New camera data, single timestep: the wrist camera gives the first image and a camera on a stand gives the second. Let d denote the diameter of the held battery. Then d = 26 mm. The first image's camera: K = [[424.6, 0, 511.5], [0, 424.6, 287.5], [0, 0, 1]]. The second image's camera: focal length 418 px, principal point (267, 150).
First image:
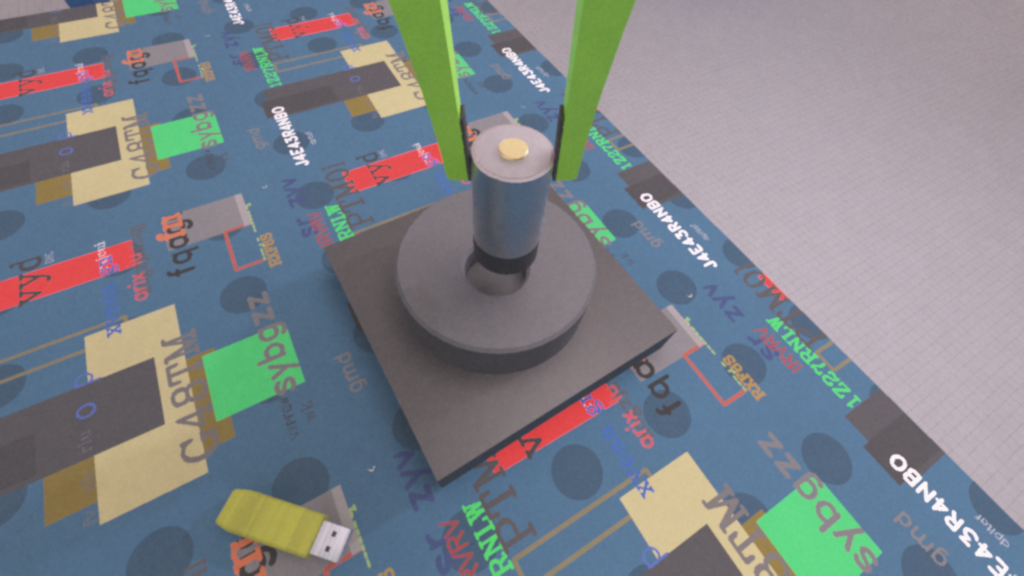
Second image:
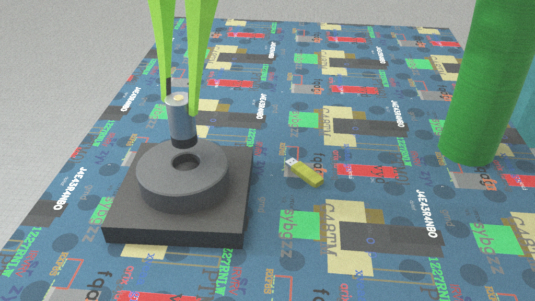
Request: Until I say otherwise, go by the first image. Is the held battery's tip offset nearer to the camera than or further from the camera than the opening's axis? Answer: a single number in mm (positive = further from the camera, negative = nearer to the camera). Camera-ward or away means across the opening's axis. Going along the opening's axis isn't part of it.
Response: -4.6
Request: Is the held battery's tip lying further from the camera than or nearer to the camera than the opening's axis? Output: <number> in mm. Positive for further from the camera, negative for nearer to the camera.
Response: -4.6
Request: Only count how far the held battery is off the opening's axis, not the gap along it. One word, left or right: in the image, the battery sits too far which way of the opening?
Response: right
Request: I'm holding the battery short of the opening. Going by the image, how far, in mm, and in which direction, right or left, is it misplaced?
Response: 3.6 mm, right
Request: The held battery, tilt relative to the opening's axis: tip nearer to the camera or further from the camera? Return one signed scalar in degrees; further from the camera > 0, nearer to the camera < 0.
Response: 0
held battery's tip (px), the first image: (505, 248)
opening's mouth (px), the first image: (495, 266)
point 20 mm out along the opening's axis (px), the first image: (497, 239)
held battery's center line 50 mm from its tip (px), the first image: (513, 150)
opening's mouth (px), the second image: (186, 161)
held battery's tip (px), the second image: (184, 141)
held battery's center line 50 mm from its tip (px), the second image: (178, 98)
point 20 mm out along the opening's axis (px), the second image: (183, 145)
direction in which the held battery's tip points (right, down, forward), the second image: [-0.01, 0.79, 0.61]
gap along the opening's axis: 20.4 mm
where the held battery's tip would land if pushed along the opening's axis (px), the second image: (187, 157)
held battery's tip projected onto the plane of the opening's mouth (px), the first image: (503, 275)
